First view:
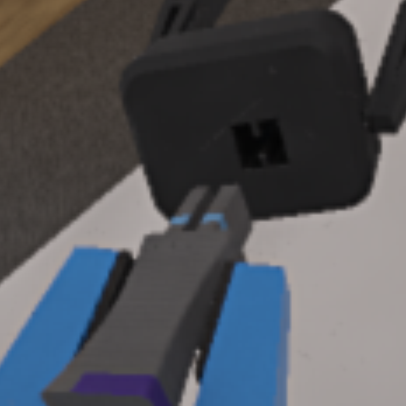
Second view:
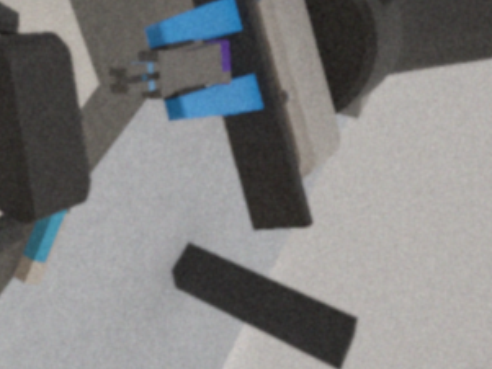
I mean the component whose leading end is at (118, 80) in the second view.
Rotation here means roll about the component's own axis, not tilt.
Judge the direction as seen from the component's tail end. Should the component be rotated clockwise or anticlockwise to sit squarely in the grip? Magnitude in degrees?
11.8 deg clockwise
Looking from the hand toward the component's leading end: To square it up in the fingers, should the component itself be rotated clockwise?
Yes
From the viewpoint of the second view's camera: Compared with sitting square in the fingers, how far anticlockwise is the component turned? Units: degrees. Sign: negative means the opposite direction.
-11.8
